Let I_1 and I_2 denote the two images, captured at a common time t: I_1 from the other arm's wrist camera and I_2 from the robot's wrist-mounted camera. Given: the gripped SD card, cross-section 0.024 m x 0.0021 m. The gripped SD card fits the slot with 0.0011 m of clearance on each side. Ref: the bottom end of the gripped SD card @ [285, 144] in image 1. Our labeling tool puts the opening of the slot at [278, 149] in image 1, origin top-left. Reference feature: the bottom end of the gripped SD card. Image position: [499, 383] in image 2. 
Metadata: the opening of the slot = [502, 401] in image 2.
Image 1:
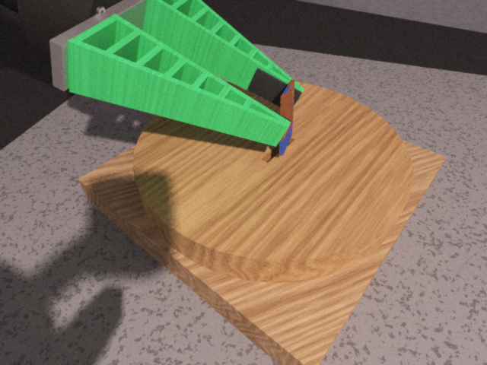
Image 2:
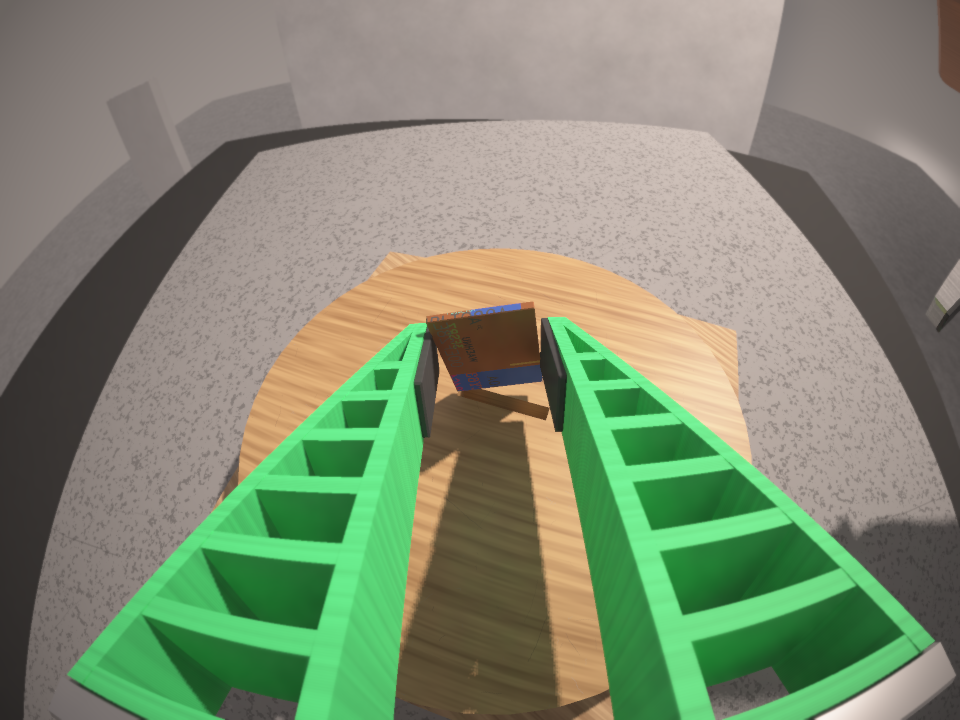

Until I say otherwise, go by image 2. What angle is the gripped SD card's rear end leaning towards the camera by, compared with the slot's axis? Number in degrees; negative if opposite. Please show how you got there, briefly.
If it were straight, the gripped SD card would be seen about 35° from end-on
It's seen about 30° from end-on
Its rear end leans 35 - 30 = 5° towards the camera, so its leading end points away from the camera
So: 5
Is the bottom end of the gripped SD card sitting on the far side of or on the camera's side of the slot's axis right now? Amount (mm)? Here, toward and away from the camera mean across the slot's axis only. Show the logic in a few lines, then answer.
Image 2: leading end at [499, 383], slot at [502, 401]
Image 1: leading end at [285, 144], slot at [278, 149]
Let g be the gap along the axis, d the offset away from image 2's camera, and s the offset to the right in image 2
s ≈ -0.9 mm
In image 2 it looks 5.0 mm out along the axis: 0.54 g + 0.84 d + 0.01 s = 5.0
In image 1 it looks 2.8 mm out along the axis: 0.78 g - 0.14 d - 0.61 s = 2.8
Solving: g = 3.5 mm, d = 3.7 mm
So: far side, 3.7 mm
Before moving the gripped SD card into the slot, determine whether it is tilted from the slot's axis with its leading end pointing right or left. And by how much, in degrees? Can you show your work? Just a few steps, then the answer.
Leading end at [499, 383]
30 mm back along its center line: [480, 317]
If it were straight, that would be at [498, 306]
The difference has a component of 17.4 px left
At about 4.49 px/mm, that's 17.4 / 4.49 = 3.9 mm
Its rear end leans asin(3.9 / 30) = 7° that way, so its leading end points right
So: right, 7°
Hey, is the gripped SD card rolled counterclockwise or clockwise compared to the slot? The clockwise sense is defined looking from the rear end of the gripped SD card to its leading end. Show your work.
Across its leading end, its midline runs from [457, 388] to [542, 378]
Matched to the slot, that would run from [460, 374] to [541, 392]
So it's rolled about 22° counterclockwise
So: counterclockwise
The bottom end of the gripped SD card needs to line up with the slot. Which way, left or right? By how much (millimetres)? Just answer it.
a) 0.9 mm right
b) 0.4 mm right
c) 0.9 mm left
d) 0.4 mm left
a
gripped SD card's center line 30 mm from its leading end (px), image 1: [288, 91]
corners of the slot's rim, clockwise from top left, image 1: [261, 159], [288, 136], [294, 139], [267, 162]
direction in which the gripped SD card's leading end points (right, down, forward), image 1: [0.04, 0.81, 0.59]
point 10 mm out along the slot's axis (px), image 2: [502, 380]
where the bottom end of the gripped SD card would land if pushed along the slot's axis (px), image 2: [499, 390]
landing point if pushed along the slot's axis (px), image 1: [285, 149]
